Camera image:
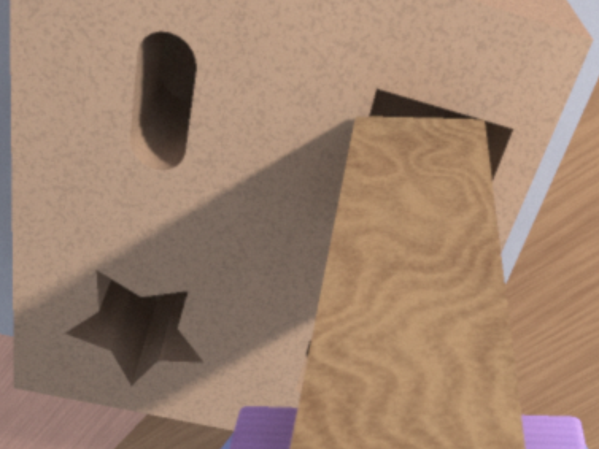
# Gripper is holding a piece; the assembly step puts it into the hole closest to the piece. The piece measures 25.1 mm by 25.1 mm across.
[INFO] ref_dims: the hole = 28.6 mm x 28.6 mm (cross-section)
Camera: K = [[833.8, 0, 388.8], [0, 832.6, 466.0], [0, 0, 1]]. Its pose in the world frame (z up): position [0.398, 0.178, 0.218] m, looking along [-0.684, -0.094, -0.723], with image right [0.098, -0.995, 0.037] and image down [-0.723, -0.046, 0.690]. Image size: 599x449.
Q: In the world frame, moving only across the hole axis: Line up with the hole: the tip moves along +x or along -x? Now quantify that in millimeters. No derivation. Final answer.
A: 0 mm

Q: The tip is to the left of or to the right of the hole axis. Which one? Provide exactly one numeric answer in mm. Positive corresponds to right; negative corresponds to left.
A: -1

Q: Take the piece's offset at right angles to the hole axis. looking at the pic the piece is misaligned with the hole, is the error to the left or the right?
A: to the left

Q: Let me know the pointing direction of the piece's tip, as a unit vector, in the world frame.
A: [-0.02, -0.08, -1.00]

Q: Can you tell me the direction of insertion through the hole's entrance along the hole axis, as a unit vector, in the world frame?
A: [0.00, 0.00, -1.00]

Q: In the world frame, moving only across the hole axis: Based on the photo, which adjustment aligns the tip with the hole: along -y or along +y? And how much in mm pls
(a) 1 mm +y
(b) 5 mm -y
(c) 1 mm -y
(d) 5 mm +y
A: c

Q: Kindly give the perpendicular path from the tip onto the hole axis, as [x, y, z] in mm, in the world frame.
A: [-0.1, -1.3, 0.0]

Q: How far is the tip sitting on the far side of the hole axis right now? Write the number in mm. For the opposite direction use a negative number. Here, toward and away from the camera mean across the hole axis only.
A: 0

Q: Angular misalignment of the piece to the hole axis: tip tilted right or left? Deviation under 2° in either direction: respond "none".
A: right

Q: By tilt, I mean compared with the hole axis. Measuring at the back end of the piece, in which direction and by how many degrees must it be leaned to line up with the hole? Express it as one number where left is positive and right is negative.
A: -4.0°

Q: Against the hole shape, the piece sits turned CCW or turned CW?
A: CCW

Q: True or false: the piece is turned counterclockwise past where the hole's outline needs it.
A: True

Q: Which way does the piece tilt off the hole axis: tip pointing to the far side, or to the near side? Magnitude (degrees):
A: far side, 2.5°

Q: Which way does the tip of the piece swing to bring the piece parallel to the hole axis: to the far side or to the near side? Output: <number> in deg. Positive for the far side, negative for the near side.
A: -2.5
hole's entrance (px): (423, 176)
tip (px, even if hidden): (417, 178)
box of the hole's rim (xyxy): [339, 88, 513, 252]
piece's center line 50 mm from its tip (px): (413, 304)
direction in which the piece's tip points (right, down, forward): [0.04, -0.67, 0.74]
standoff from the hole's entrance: 1 mm
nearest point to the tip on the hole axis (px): (424, 179)
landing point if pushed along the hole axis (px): (417, 175)
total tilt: 4.7°
